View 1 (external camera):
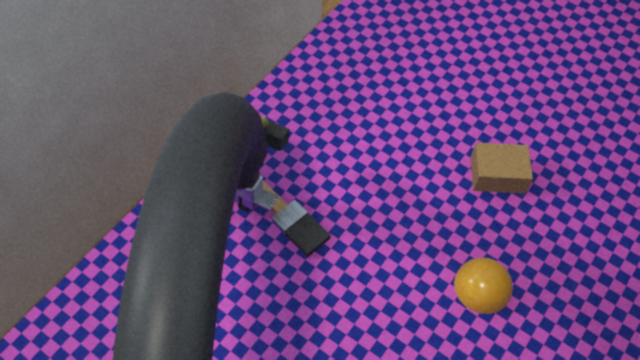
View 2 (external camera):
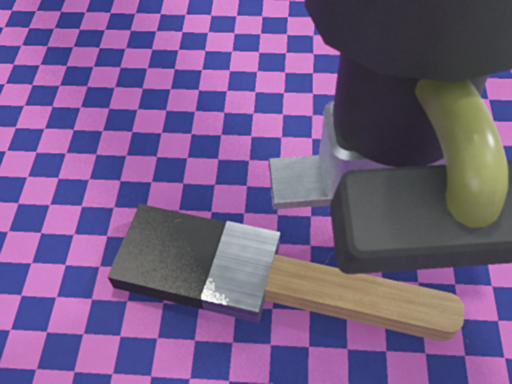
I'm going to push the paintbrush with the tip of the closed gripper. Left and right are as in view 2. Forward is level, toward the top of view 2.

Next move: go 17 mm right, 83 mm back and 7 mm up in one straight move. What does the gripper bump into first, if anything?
The paintbrush
